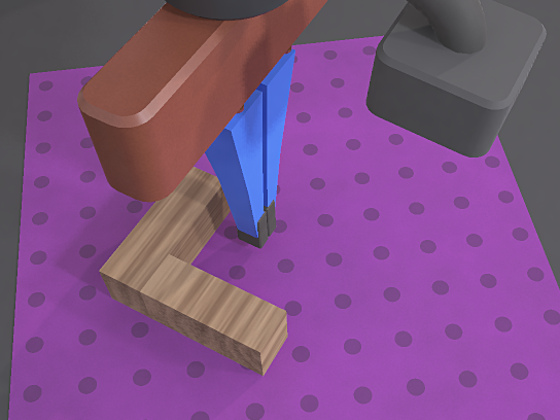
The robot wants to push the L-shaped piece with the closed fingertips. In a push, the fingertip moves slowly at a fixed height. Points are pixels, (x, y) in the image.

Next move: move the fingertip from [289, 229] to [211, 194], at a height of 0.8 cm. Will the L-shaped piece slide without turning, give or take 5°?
No
